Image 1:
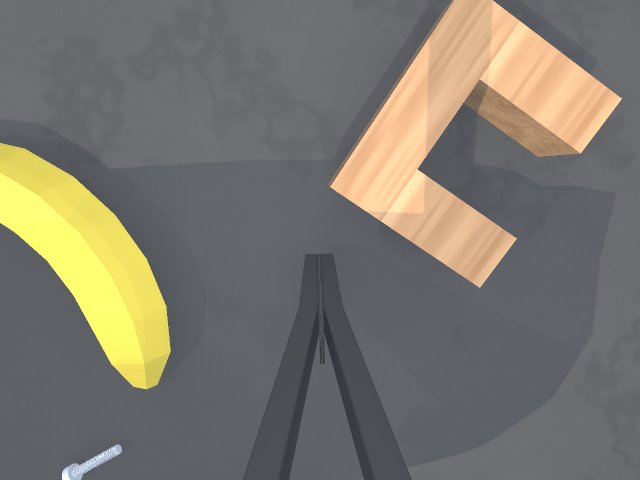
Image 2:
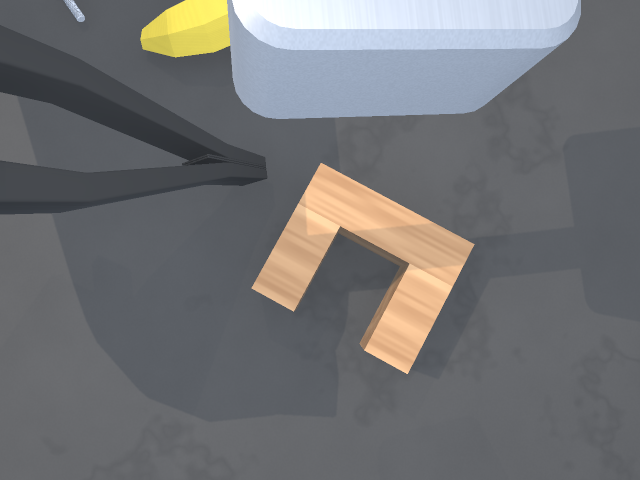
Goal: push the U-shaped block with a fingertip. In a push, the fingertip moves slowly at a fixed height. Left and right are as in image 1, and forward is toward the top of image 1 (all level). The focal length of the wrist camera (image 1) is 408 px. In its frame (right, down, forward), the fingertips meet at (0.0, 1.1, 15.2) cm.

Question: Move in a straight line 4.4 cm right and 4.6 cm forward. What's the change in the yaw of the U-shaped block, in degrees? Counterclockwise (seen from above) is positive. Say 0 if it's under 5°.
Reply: 0

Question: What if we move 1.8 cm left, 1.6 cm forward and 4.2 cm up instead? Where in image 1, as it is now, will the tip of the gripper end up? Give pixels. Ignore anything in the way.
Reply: (253, 245)

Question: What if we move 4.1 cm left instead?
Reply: (208, 268)
